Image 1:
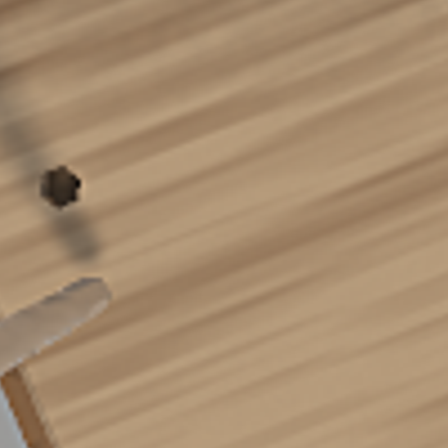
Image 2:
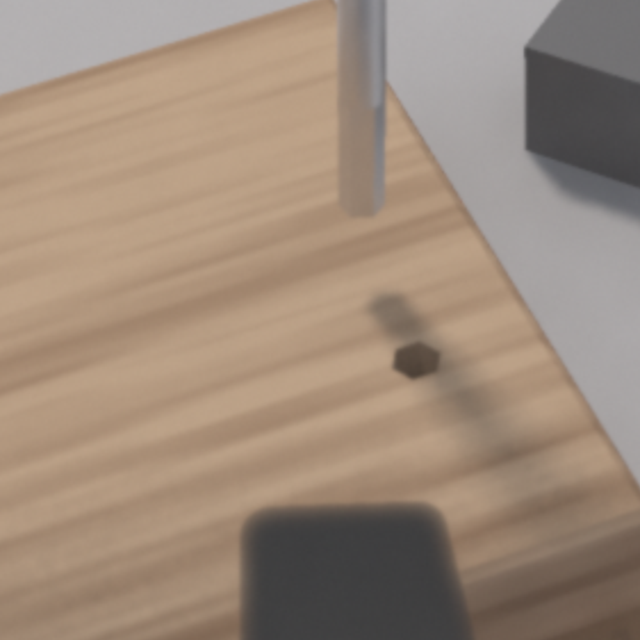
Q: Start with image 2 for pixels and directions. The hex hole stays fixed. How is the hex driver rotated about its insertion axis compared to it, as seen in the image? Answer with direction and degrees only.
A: clockwise 20 degrees
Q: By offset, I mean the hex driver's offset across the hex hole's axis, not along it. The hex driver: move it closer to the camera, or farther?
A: Closer
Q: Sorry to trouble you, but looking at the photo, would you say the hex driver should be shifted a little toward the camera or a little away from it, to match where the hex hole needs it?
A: toward
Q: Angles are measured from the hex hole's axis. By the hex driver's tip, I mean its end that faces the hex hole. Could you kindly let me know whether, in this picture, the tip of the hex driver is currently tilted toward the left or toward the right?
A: The tip is tilted toward the left.
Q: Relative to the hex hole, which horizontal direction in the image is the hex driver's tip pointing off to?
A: Left
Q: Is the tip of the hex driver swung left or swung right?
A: It's swung left.
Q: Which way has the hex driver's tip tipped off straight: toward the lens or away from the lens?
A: Toward the lens, by 3°.
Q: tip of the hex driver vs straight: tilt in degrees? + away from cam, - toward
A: -3°
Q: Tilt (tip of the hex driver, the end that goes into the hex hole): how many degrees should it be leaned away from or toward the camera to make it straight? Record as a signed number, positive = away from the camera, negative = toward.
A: 3°
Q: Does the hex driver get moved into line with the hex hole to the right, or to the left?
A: right
